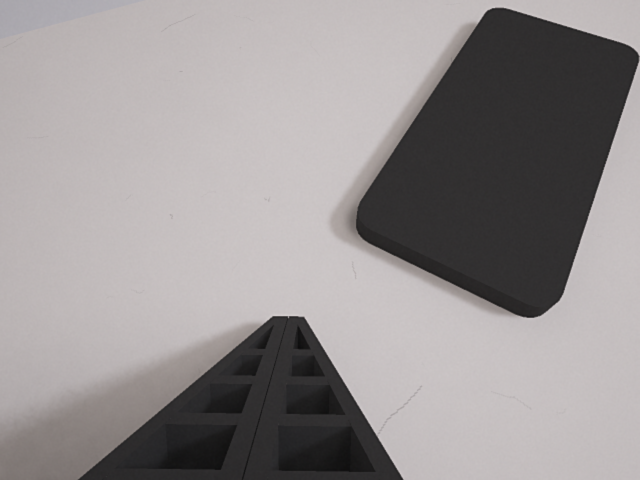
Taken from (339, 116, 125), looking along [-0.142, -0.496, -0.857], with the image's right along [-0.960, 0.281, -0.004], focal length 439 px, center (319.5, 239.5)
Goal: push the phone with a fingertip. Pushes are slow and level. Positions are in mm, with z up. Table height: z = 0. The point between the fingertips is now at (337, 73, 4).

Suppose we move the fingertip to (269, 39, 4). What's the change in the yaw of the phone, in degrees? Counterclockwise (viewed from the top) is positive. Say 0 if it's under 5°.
0

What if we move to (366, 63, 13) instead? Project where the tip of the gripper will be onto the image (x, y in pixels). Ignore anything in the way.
(172, 317)

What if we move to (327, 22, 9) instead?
(279, 181)
